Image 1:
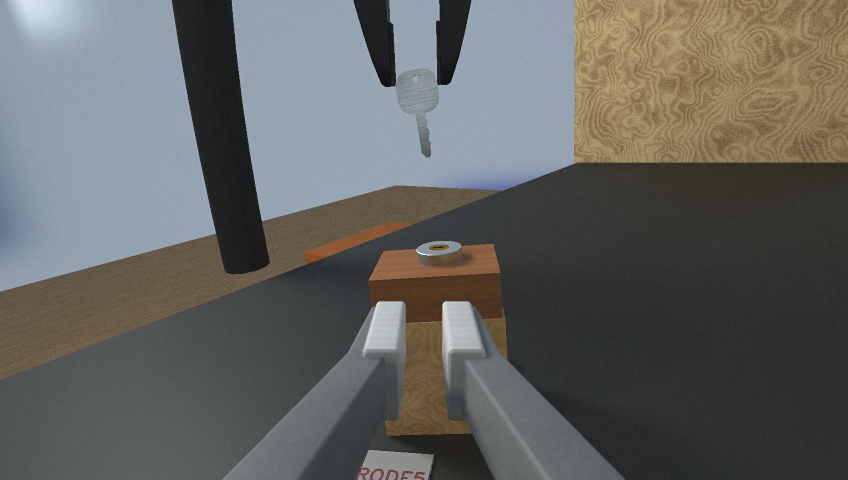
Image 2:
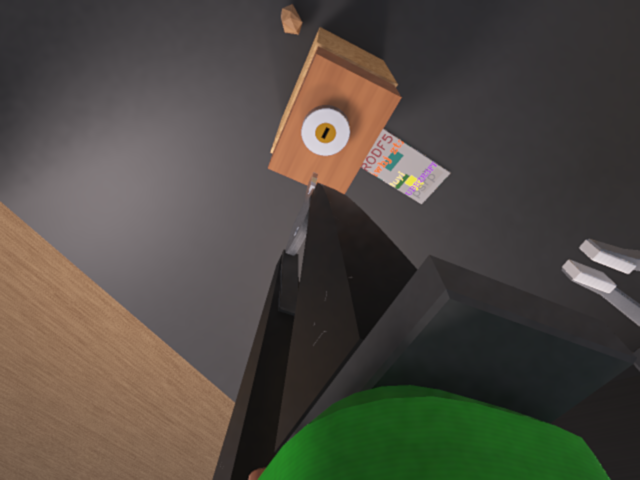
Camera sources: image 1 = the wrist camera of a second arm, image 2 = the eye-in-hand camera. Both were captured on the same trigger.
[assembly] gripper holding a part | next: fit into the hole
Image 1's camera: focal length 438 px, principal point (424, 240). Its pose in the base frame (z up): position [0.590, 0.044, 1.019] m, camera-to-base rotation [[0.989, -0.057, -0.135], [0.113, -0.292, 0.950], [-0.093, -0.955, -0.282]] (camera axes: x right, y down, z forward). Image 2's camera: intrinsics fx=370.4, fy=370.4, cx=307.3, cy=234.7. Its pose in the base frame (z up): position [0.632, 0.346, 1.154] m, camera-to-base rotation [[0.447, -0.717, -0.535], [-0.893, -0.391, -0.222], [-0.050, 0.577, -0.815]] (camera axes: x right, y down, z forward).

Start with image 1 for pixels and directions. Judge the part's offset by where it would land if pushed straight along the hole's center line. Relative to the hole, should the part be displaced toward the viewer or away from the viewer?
Toward the viewer
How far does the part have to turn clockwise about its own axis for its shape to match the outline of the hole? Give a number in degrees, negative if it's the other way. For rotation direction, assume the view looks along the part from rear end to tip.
0.5
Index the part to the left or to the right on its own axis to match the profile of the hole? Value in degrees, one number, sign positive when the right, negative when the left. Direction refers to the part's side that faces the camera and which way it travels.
-0.5
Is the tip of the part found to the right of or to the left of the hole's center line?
left
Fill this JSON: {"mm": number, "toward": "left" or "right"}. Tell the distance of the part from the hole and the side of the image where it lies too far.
{"mm": 1, "toward": "left"}
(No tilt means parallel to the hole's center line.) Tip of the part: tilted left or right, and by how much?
Right by 4.5°
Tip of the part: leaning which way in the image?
Right
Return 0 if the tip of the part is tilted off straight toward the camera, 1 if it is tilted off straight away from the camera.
0
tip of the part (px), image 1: (428, 157)
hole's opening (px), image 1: (438, 247)
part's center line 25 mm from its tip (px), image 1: (421, 115)
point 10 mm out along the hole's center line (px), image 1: (437, 232)
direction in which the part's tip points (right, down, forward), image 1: [0.17, 0.96, 0.22]
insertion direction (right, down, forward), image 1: [0.09, 0.95, 0.28]
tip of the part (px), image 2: (314, 174)
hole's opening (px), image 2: (325, 133)
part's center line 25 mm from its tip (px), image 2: (307, 202)
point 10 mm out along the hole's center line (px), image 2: (325, 139)
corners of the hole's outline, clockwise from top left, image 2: (326, 126), (330, 128), (324, 139), (321, 137)
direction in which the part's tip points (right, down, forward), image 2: [0.13, -0.61, 0.78]
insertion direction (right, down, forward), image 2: [0.05, -0.58, 0.82]
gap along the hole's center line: 57 mm
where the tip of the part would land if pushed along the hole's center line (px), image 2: (317, 132)
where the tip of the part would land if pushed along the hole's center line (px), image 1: (436, 245)
